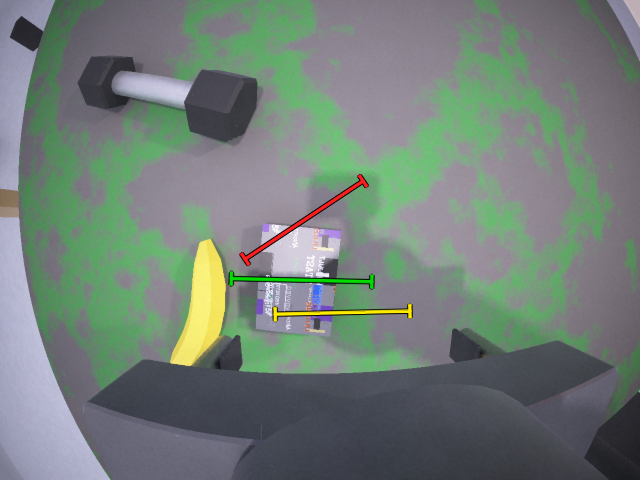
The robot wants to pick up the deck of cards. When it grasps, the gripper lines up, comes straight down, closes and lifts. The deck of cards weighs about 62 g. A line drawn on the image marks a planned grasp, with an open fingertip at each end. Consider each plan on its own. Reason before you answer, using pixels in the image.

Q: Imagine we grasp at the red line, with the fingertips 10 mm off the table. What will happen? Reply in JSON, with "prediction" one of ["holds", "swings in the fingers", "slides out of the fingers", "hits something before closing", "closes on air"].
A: Open fingertips: [245, 259] and [363, 181]
Way in: clear.
The fingers overlap it by 7 mm from their tips.
They meet a corner or a slope.
That's too steep for friction to hold.
Answer: {"prediction": "slides out of the fingers"}

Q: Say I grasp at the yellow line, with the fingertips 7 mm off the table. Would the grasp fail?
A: Open fingertips: [275, 314] and [409, 311]
Way in: a finger hits the deck of cards at [258, 320].
Answer: Yes.
